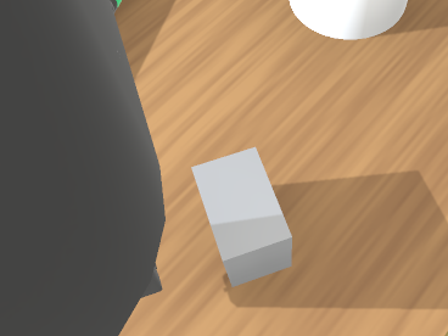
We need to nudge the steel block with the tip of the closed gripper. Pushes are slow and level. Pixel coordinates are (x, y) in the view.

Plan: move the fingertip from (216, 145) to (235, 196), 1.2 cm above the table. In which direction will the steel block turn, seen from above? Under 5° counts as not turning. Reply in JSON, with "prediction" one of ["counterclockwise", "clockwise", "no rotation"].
{"prediction": "no rotation"}
